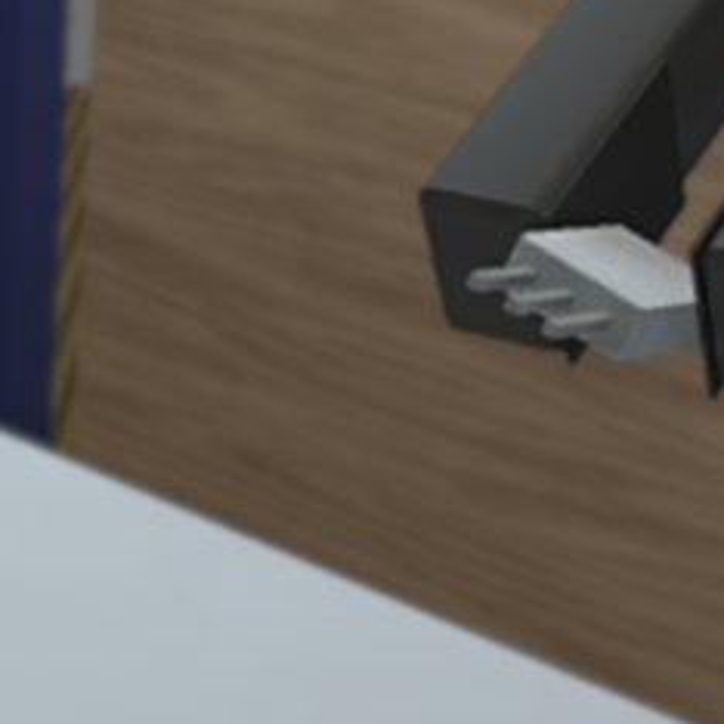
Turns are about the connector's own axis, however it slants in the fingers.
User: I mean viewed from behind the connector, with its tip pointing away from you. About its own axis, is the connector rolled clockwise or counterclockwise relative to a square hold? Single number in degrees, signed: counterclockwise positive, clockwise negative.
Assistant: 18
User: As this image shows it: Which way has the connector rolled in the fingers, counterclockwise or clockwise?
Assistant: clockwise
